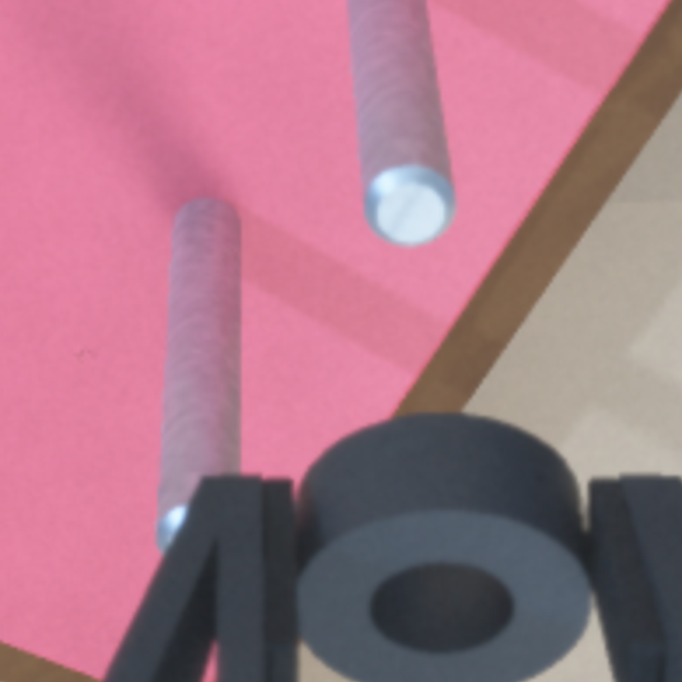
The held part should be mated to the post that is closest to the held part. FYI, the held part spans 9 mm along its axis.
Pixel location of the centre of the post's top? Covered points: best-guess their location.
[410, 213]

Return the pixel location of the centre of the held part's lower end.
[437, 507]

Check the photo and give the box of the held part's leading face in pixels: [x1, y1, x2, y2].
[294, 409, 580, 597]

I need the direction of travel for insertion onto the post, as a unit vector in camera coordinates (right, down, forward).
[0.00, -0.53, 0.85]

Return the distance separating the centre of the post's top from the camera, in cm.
18.1 cm

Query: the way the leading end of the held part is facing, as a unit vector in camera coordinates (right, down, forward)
[0.03, -0.69, 0.73]

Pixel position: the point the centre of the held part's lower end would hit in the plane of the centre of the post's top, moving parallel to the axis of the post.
[410, 265]

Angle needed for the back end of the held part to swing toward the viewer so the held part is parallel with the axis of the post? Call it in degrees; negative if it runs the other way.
11

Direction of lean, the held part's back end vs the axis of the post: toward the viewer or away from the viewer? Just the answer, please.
Away

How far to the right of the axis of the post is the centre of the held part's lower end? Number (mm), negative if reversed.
-0.5

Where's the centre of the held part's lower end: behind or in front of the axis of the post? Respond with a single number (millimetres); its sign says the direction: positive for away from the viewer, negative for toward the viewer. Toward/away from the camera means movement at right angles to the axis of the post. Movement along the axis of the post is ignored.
4.7

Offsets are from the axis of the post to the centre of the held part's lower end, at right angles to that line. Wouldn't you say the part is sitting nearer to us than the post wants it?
No
